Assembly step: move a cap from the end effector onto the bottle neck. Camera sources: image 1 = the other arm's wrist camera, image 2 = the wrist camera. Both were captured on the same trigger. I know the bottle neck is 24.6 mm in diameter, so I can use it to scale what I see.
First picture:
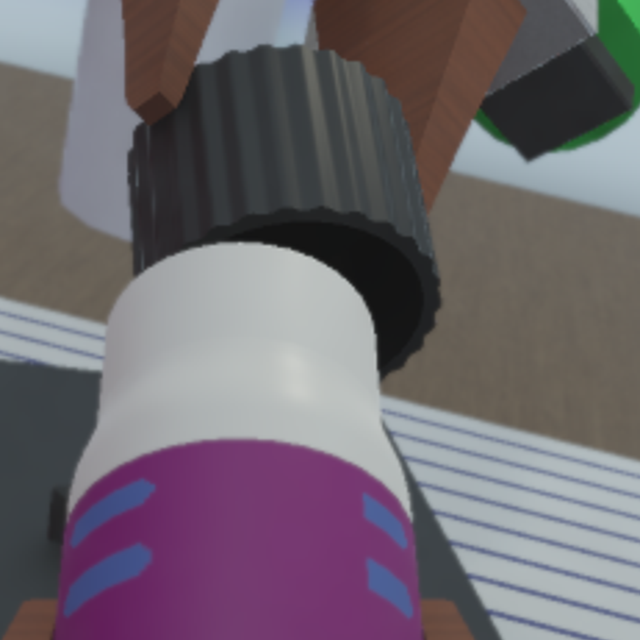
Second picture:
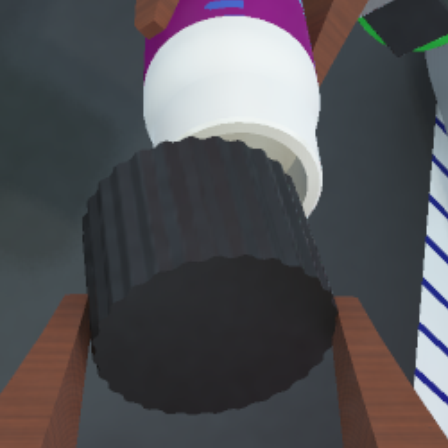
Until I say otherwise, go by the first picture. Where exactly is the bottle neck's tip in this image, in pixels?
x=240, y=344
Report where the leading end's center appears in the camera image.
x=289, y=320
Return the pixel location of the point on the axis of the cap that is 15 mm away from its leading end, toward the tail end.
x=274, y=206
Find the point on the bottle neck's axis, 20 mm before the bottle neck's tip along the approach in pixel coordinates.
x=240, y=199
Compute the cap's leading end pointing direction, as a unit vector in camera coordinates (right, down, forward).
[0.09, 0.88, -0.46]
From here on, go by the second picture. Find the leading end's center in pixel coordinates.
x=192, y=225
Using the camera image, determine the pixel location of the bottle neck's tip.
x=237, y=189
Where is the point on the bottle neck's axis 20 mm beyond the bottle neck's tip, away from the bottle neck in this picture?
x=245, y=292
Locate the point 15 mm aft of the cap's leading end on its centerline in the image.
x=209, y=306
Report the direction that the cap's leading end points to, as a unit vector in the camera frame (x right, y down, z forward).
[-0.16, -0.74, 0.65]
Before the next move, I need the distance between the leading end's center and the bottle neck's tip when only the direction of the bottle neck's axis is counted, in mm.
7.8
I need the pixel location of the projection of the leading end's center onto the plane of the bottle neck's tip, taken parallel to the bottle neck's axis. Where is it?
x=191, y=188
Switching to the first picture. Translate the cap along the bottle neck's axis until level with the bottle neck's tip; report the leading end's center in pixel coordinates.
x=290, y=379
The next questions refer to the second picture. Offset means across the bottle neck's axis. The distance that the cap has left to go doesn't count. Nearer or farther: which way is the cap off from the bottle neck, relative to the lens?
Nearer
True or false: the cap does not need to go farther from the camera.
False
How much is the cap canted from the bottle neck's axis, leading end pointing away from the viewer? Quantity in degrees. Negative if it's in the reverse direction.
0
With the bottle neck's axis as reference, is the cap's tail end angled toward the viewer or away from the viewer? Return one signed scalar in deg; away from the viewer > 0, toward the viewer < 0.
0
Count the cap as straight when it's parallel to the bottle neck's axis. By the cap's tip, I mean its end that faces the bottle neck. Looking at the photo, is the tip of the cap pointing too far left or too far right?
It's pointing too far left.
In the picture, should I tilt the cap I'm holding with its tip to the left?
No
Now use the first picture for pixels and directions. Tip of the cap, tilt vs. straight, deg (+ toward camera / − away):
-6°
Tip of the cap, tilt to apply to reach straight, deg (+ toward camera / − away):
6°
